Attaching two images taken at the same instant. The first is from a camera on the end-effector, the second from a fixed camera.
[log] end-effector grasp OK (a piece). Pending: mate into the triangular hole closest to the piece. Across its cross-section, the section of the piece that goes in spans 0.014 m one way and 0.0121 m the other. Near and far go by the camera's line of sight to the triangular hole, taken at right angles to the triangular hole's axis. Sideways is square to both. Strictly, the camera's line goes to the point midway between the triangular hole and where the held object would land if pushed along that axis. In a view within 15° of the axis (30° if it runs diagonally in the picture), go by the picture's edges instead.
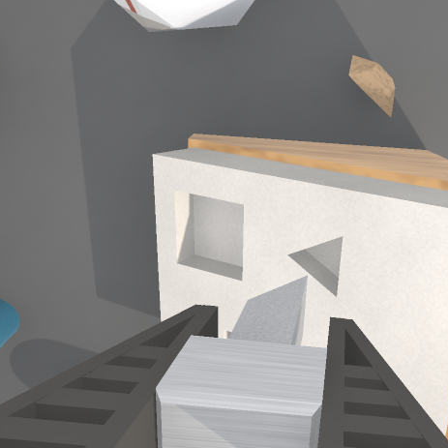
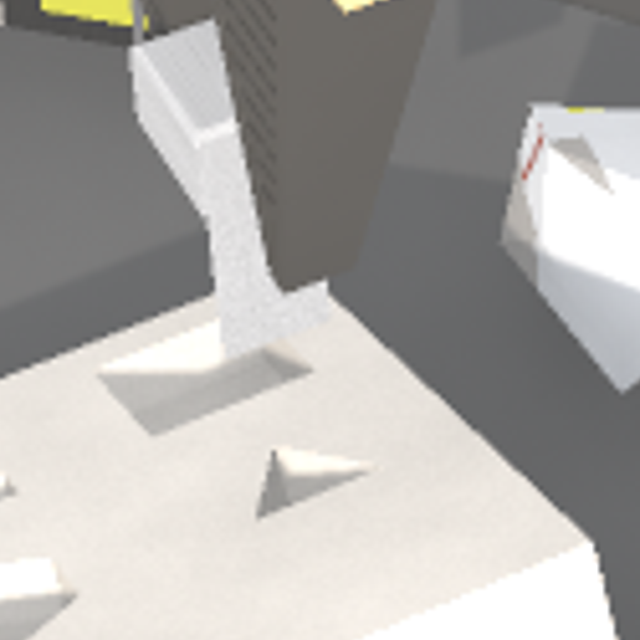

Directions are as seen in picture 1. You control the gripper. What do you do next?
Swing the piece's rear end 14° toward the top of the picture and 13° further from the camera, pivoting on its tip. Move the piece 1.1 mm toward the top of the picture. Then slide it straight in.
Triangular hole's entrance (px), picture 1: (321, 263)
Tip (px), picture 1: (286, 303)
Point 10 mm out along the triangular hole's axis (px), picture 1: (305, 278)
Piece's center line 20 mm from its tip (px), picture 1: (267, 362)
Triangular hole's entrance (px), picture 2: (304, 477)
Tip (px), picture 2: (263, 318)
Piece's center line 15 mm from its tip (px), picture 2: (253, 225)
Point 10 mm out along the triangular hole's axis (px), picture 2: (285, 404)
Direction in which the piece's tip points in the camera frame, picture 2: [0.09, 0.85, 0.52]
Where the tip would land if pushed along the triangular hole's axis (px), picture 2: (305, 482)
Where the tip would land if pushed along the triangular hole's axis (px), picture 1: (326, 265)
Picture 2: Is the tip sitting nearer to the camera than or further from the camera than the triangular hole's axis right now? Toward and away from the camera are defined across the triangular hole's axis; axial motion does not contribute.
Nearer
